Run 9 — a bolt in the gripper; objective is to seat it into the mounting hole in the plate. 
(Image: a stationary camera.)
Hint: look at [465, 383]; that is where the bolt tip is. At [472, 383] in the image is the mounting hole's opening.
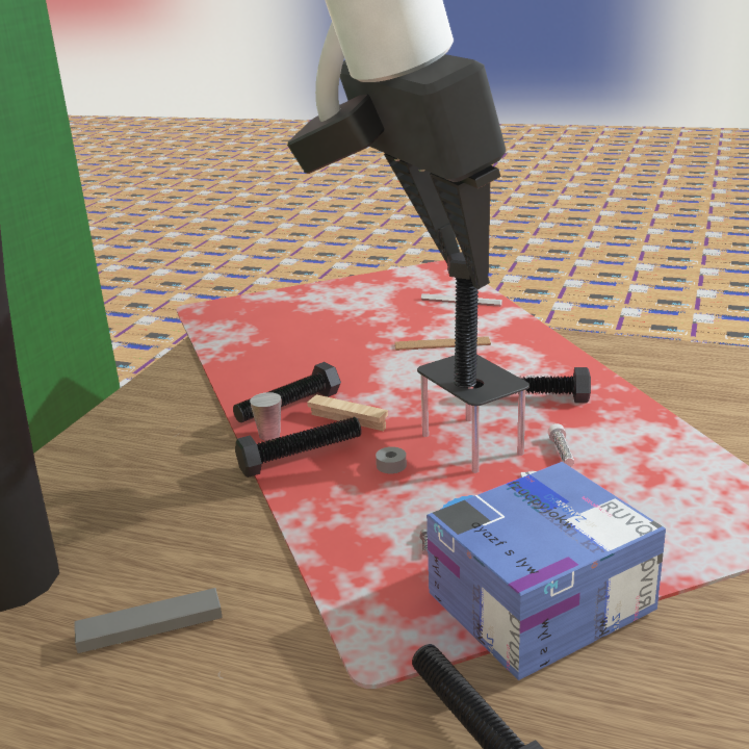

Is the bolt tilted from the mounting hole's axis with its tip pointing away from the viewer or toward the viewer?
Toward

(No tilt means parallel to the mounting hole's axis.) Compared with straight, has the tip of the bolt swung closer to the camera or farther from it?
closer

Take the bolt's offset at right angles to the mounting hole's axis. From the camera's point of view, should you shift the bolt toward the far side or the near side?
The far side

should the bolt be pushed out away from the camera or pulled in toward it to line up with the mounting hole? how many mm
pushed out away from the camera, 4 mm

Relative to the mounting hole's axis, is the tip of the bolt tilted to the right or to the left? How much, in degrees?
1 deg left
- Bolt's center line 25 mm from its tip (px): [465, 350]
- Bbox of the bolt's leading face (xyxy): [454, 379, 475, 387]
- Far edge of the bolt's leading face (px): [465, 379]
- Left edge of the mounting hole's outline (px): [460, 383]
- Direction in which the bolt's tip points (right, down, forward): [0.02, 0.92, 0.40]
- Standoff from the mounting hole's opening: 2 mm
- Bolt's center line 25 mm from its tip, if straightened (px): [464, 351]
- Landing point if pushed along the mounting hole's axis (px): [465, 385]
